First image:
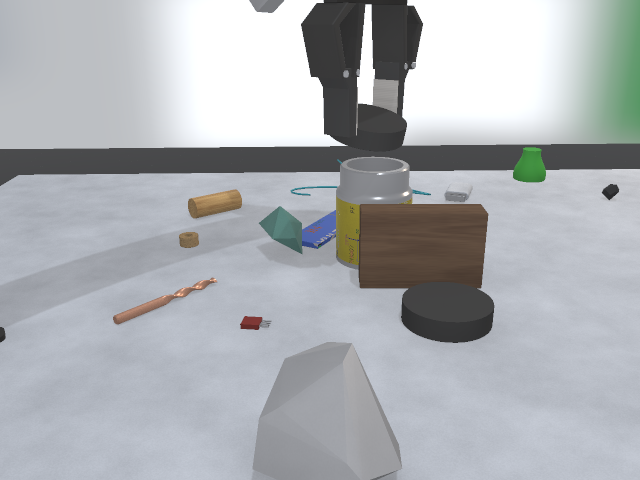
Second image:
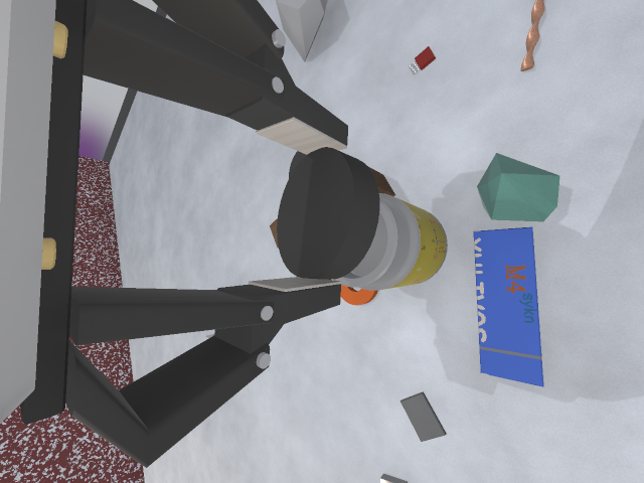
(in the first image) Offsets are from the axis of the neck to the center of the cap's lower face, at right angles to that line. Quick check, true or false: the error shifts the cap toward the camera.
True

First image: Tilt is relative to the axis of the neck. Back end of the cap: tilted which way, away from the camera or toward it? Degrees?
Toward the camera, 10°

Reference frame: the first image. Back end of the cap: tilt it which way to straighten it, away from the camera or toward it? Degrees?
Away from the camera, 10°

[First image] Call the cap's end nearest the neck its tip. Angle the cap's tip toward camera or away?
toward

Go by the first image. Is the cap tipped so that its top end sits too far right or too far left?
right

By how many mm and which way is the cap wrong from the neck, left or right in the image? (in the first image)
8.2 mm left

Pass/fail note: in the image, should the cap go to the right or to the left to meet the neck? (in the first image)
To the right
